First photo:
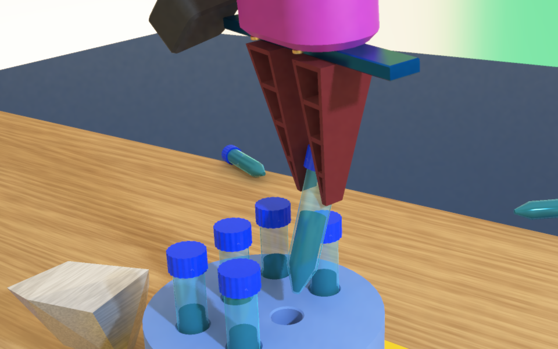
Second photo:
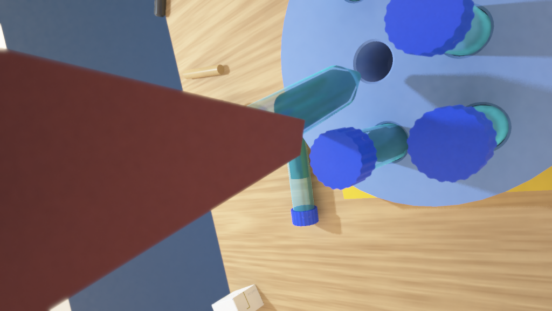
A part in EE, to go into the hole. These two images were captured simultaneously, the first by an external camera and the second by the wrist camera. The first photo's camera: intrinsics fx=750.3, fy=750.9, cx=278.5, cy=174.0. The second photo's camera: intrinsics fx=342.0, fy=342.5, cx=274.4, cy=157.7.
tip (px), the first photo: (295, 292)
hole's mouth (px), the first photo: (286, 315)
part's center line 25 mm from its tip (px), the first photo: (306, 244)
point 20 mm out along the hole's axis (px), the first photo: (285, 279)
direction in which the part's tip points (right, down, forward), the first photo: [-0.20, 0.96, 0.21]
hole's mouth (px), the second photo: (372, 61)
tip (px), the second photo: (356, 76)
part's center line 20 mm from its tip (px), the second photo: (327, 92)
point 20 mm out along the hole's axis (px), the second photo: (347, 59)
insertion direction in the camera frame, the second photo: [0.66, -0.17, 0.74]
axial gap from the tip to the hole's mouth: 11.2 mm
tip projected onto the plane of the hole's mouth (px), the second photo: (369, 76)
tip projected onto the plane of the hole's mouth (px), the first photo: (296, 312)
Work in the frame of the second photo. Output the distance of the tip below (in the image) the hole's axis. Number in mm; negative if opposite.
5.6
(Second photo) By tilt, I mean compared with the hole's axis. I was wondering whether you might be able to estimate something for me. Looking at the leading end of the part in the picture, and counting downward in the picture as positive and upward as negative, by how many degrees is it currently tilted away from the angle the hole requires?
-16°
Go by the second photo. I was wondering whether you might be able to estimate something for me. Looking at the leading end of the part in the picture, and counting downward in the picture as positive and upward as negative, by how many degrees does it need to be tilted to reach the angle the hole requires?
+16°
